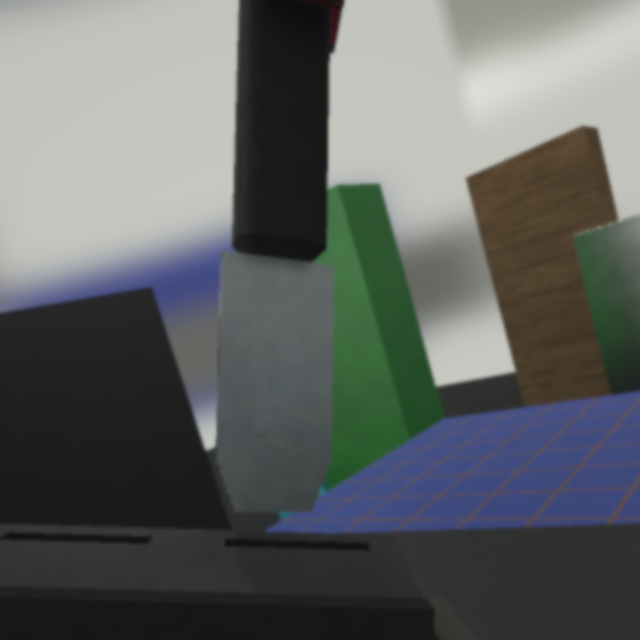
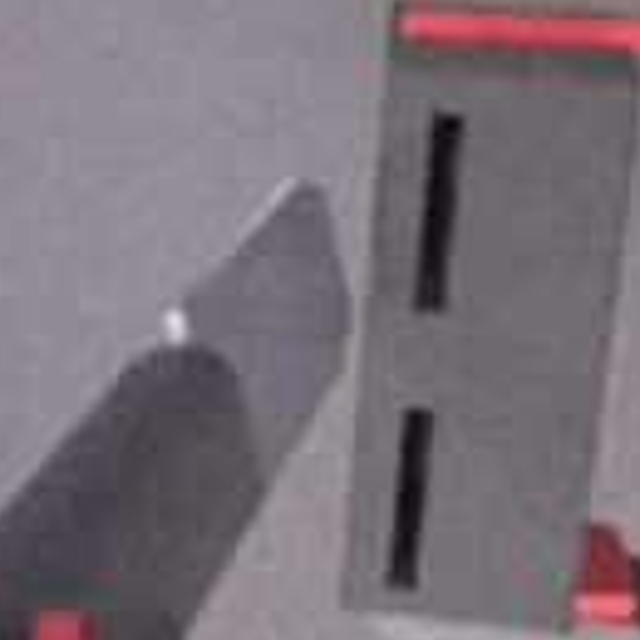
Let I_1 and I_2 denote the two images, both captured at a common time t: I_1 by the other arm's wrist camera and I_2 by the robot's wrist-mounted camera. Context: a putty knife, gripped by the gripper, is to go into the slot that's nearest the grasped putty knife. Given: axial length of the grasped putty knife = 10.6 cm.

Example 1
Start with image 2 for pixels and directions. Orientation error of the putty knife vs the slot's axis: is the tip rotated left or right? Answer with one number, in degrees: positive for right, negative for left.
11

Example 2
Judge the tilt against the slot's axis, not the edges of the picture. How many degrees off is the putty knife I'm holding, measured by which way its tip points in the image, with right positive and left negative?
11°

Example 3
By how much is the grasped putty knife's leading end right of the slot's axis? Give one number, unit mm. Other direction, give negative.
-10

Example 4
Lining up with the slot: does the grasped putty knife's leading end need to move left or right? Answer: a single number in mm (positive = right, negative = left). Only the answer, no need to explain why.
10

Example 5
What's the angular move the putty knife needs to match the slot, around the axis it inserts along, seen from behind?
18 degrees clockwise

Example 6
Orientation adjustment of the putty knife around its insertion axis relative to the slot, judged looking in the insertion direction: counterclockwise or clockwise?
clockwise
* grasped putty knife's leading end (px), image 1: (273,511)
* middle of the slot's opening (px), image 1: (297,544)
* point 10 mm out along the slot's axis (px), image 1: (299,474)
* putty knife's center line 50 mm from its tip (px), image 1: (280,200)
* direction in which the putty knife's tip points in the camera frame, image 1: [-0.02, 1.00, -0.08]
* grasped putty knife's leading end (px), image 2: (335,247)
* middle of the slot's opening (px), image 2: (438,214)
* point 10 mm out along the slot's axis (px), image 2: (439,251)
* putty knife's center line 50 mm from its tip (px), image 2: (159,488)
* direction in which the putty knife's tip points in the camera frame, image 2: [0.32, -0.26, 0.91]
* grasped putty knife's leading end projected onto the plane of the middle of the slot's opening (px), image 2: (336,240)
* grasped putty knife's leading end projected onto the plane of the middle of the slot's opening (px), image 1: (273,523)
